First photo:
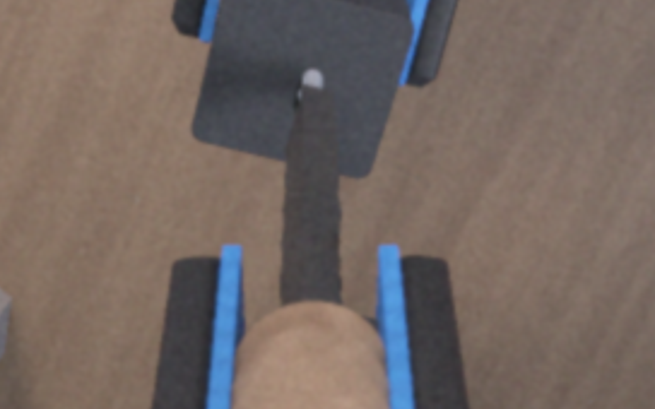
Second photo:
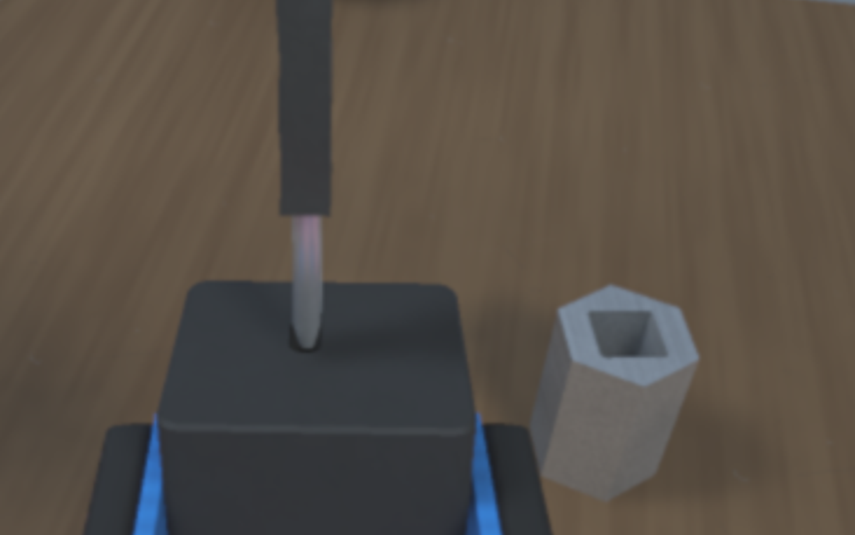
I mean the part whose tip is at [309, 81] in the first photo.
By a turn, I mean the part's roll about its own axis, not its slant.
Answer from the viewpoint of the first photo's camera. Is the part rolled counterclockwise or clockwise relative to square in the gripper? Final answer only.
Clockwise
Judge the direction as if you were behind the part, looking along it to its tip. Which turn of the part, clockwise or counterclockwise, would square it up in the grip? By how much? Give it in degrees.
Counterclockwise, 15°
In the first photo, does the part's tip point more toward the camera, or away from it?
Away
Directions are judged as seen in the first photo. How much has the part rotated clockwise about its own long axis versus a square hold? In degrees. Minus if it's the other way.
15
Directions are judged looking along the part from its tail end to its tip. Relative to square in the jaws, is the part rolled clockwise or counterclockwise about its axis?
Clockwise
